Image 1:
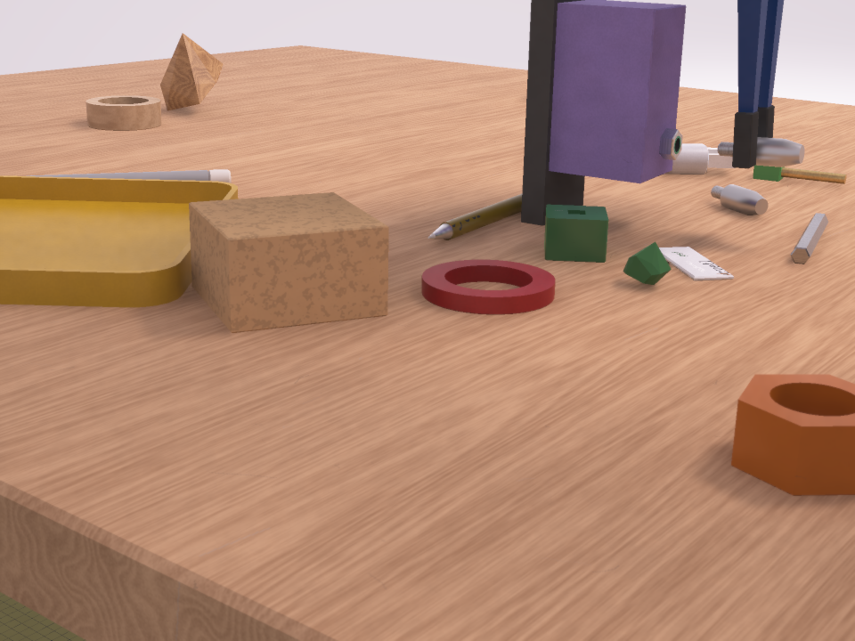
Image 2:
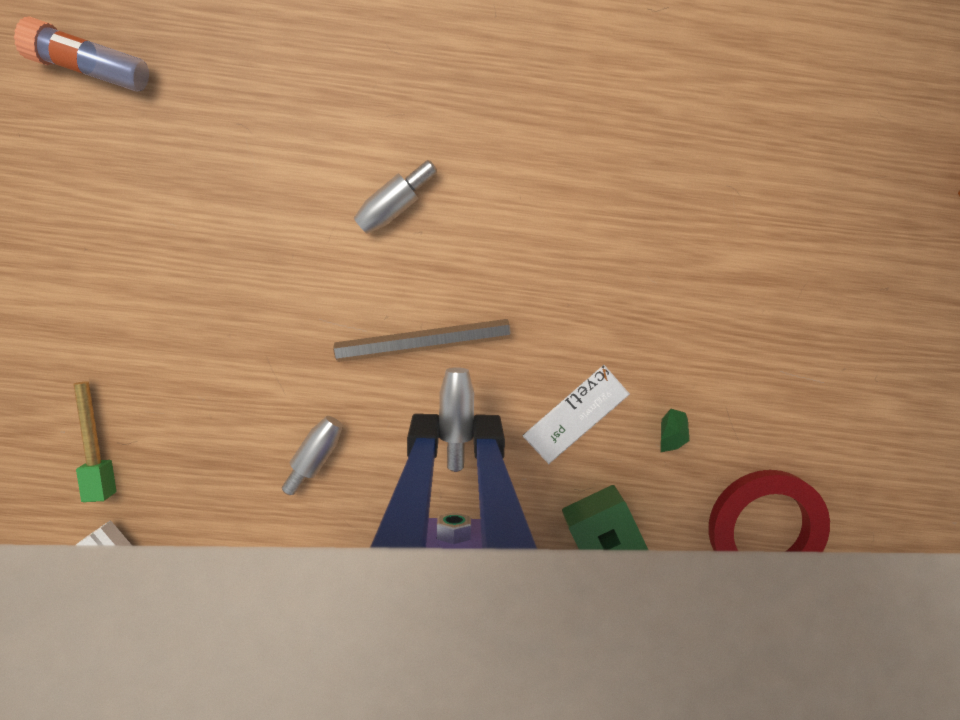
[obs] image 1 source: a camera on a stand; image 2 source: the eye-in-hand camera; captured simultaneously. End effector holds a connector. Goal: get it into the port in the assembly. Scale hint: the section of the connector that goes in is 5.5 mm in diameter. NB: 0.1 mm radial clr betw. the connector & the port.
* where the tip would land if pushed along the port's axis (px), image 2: (454, 520)
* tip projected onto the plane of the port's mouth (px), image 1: (677, 143)
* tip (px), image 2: (455, 469)
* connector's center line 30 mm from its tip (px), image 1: (794, 153)
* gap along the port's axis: 17.4 mm
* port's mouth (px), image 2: (454, 519)
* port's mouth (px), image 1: (677, 145)
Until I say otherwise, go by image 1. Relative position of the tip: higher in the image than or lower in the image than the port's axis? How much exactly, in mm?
higher, 0.6 mm
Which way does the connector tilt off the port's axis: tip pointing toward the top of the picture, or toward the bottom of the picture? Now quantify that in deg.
down, 2.8°
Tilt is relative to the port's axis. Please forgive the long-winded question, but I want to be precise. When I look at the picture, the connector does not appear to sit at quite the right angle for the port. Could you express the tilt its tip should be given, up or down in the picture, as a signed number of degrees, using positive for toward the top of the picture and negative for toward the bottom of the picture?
+2.8°
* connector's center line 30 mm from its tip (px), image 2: (457, 378)
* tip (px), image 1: (719, 148)
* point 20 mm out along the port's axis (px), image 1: (725, 150)
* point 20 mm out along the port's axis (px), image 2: (455, 461)
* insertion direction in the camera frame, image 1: [-0.84, -0.19, 0.51]
